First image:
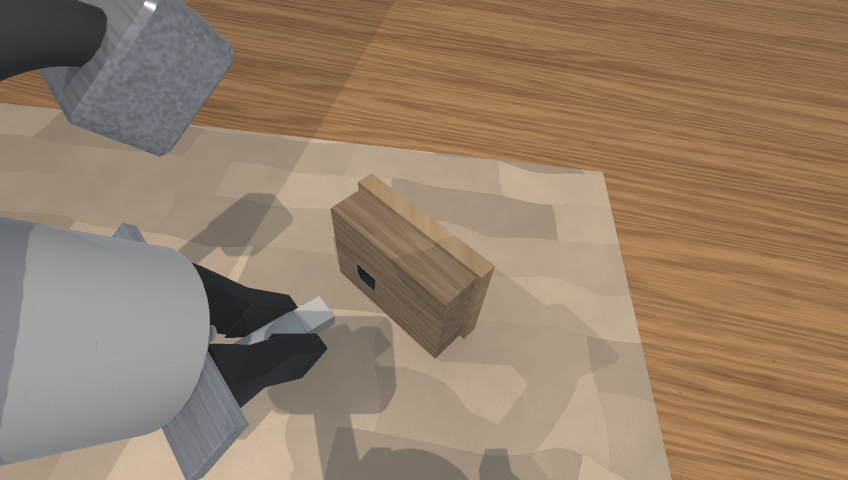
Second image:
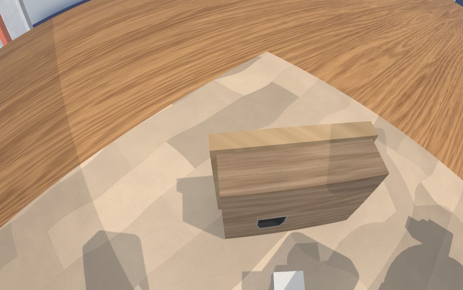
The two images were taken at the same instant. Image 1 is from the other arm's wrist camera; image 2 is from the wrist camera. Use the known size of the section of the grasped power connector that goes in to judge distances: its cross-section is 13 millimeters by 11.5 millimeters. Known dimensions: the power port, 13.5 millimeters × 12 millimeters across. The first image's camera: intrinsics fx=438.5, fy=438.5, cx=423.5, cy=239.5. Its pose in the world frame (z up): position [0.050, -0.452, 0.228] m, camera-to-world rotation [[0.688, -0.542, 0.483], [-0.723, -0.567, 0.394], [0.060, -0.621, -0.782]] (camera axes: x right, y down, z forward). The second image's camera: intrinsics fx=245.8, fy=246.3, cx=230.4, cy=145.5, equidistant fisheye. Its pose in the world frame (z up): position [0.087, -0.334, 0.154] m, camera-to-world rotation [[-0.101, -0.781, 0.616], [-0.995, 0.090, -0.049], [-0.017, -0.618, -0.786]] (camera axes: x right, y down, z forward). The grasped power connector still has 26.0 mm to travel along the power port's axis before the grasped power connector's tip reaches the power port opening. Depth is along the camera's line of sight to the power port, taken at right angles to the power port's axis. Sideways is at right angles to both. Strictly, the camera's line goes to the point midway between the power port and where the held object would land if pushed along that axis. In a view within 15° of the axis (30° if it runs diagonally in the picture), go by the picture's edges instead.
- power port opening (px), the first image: (366, 278)
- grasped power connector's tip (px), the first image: (327, 311)
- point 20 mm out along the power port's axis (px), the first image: (335, 302)
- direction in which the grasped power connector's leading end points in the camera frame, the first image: [0.76, -0.43, 0.48]
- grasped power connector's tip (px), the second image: (285, 273)
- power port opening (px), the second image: (270, 222)
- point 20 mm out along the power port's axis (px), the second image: (278, 262)
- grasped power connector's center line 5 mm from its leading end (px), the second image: (286, 284)
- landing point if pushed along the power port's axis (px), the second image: (275, 221)
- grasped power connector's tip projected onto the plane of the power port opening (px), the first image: (369, 279)

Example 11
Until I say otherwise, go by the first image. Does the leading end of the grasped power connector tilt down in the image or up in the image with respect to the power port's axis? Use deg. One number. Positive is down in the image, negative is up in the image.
7

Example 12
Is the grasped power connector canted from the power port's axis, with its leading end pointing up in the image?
no

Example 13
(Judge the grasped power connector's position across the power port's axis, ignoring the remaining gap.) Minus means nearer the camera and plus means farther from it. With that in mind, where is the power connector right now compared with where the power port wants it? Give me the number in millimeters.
-2.2 mm

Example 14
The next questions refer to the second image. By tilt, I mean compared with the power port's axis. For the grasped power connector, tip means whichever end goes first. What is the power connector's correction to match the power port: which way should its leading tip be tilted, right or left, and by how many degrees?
Left, 6 degrees

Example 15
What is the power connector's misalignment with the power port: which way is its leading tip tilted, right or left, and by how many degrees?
Right, 6 degrees
